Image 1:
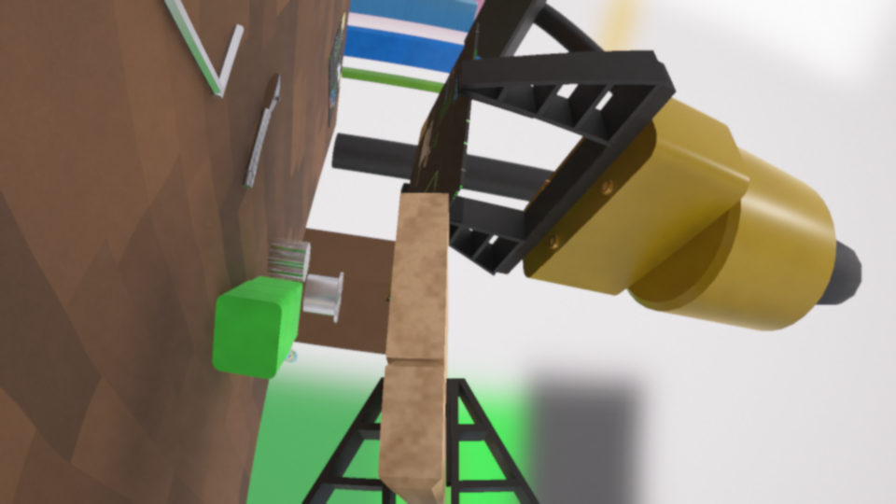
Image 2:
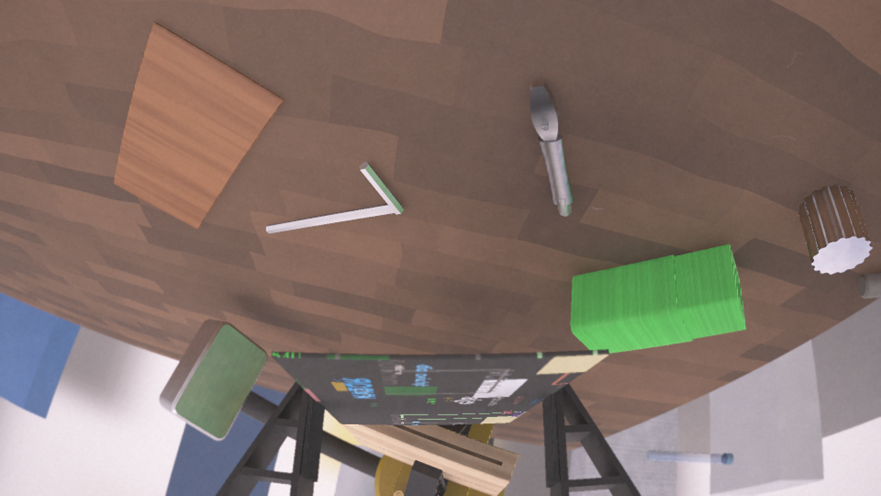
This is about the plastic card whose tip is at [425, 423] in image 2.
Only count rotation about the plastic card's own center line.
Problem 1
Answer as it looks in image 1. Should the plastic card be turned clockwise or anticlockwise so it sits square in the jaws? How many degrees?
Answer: 2° anticlockwise

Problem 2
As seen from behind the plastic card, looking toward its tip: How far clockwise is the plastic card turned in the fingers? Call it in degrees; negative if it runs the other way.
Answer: -2

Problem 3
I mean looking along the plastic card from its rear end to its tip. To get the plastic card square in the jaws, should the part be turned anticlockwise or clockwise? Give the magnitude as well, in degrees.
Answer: 2° clockwise

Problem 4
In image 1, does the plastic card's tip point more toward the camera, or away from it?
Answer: toward

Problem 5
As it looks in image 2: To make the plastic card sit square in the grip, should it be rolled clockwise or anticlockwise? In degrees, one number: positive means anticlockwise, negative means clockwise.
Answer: -2
